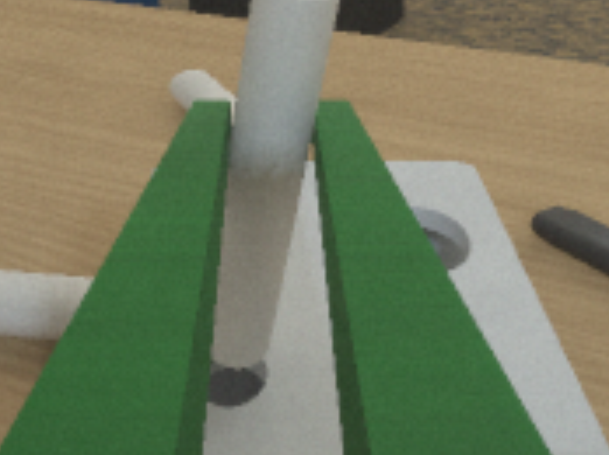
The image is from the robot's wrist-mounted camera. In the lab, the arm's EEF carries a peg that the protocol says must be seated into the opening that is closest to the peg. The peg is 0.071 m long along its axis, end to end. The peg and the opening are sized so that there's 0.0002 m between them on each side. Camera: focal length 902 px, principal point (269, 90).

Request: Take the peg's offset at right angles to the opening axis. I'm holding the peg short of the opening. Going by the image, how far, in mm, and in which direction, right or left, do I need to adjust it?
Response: 1.0 mm, left

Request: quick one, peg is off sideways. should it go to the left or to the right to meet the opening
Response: to the left

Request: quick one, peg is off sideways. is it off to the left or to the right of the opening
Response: to the right

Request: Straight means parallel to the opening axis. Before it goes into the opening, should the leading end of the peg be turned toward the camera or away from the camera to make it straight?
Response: toward

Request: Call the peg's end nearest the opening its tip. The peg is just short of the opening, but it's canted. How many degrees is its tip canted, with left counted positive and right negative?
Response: +9.0°
